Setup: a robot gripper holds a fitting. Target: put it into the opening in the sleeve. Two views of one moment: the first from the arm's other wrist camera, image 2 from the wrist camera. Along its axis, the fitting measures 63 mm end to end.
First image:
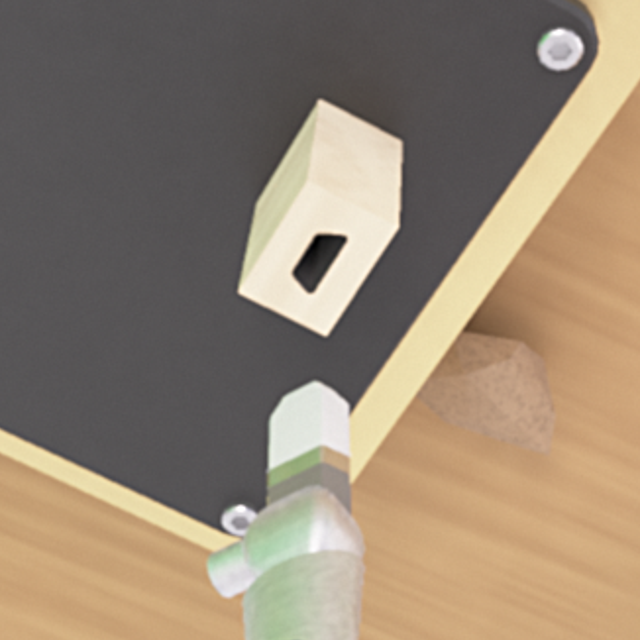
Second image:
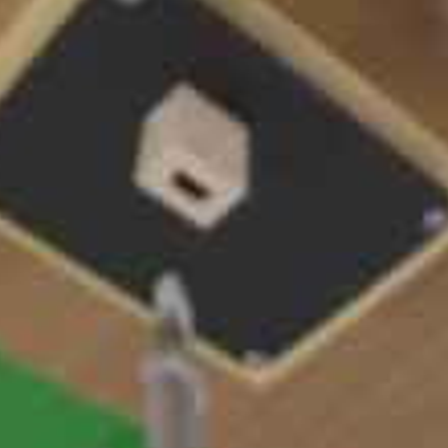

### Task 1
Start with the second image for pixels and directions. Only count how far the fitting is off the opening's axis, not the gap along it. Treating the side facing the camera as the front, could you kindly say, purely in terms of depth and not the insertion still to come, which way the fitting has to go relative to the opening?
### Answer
Toward the back
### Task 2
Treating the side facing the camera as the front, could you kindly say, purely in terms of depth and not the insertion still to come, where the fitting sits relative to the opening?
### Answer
In front of it
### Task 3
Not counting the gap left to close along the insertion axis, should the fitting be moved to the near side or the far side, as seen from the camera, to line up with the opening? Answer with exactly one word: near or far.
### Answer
far
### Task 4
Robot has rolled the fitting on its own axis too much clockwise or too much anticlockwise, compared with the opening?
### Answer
clockwise
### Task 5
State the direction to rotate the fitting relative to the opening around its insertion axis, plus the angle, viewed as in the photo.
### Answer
counterclockwise, 29°
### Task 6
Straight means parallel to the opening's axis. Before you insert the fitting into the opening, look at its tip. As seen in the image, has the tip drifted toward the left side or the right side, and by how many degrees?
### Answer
The left side, 4 degrees
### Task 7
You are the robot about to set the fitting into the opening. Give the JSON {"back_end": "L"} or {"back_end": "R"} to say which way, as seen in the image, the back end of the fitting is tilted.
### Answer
{"back_end": "R"}
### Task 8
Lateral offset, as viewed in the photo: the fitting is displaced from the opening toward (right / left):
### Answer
Left
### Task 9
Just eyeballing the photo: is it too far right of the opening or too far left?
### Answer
It's too far left.
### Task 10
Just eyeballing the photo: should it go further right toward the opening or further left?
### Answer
It should go further right.
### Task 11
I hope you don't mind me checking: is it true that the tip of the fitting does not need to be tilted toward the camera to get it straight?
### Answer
No
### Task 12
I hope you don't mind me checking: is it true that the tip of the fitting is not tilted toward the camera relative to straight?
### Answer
Yes
